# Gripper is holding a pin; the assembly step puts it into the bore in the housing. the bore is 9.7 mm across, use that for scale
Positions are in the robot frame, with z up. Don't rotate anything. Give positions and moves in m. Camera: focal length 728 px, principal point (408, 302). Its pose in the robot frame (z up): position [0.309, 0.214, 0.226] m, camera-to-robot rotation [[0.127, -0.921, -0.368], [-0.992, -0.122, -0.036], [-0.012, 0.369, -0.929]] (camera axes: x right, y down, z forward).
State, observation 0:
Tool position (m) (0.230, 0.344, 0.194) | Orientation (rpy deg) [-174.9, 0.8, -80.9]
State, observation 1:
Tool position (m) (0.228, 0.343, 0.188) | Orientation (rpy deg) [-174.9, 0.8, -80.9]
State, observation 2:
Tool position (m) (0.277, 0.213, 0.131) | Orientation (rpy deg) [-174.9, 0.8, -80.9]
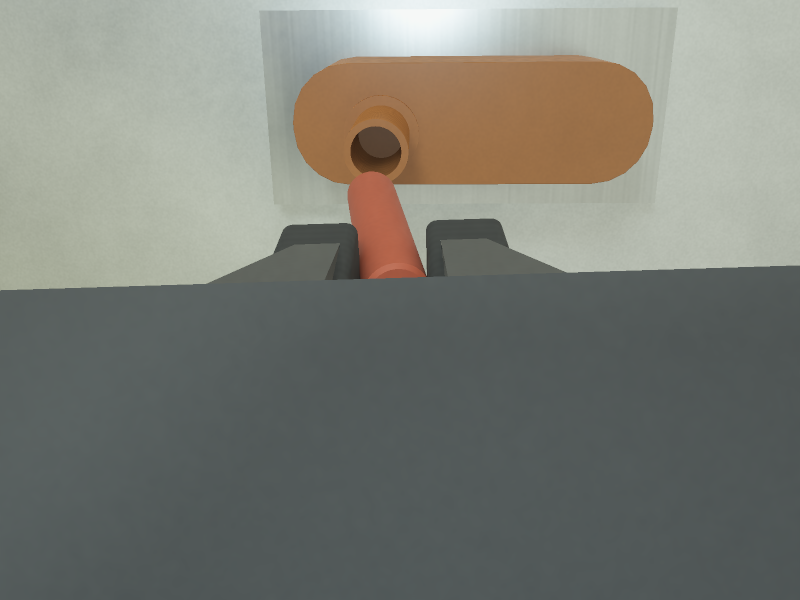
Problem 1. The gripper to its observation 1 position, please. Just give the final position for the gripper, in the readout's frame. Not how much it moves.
(0.228, 0.343, 0.188)

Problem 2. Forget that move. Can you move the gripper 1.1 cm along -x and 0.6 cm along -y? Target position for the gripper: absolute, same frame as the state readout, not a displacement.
(0.266, 0.207, 0.131)
